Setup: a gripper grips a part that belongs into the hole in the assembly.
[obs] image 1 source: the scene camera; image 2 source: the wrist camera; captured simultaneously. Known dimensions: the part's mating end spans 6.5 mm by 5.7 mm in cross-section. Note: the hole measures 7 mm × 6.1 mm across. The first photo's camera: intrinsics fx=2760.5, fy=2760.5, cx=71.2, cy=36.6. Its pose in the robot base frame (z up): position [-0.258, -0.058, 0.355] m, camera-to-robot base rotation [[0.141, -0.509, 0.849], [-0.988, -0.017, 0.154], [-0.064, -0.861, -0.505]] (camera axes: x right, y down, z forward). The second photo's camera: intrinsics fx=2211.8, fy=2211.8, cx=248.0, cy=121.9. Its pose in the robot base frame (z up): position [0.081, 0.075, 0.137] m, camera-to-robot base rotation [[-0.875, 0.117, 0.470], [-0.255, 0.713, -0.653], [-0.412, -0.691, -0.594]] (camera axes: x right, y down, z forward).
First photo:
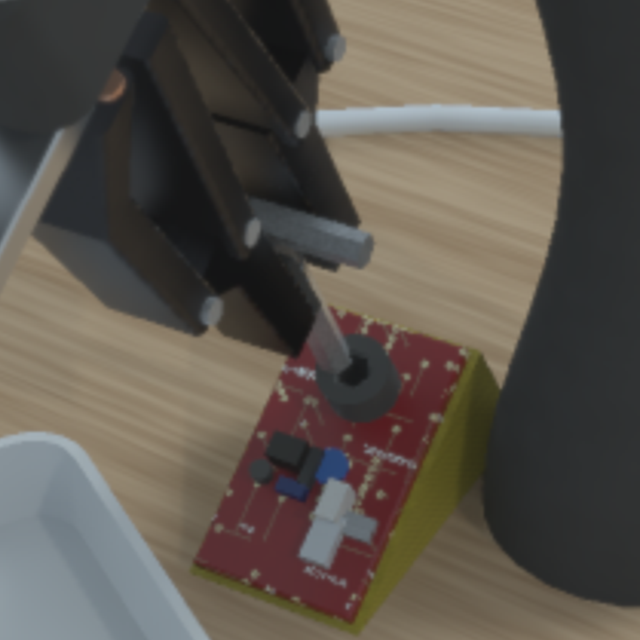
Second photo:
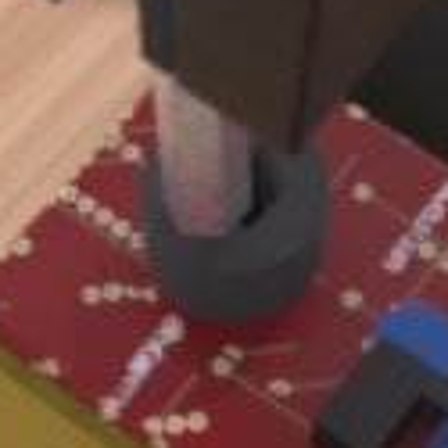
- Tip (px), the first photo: (335, 360)
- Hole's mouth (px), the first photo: (352, 369)
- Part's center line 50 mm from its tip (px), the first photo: (273, 235)
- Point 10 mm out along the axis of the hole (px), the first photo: (338, 347)
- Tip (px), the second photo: (207, 204)
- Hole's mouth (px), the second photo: (233, 185)
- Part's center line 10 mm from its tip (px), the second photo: (203, 134)
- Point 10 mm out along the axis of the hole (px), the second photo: (233, 120)
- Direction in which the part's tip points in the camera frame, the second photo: [0.01, 0.53, 0.85]
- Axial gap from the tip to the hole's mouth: 2 mm
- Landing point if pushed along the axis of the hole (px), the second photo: (207, 214)
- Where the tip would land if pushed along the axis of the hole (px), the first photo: (337, 363)

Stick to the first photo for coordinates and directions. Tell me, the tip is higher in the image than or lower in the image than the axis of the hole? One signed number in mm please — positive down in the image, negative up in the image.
-2

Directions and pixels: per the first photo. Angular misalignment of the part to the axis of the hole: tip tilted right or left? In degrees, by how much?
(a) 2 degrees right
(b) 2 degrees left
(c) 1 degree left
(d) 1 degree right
b

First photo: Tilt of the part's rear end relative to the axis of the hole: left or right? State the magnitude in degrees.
Right, 2 degrees

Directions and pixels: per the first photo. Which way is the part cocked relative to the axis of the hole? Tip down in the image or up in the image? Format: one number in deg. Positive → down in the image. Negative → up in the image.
+1

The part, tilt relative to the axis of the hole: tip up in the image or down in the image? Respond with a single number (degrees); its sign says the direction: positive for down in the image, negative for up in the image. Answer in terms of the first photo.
+1

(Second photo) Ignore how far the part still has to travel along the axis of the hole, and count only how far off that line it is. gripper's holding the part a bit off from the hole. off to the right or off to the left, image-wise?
to the left

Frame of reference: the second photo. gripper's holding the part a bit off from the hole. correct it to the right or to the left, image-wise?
to the right
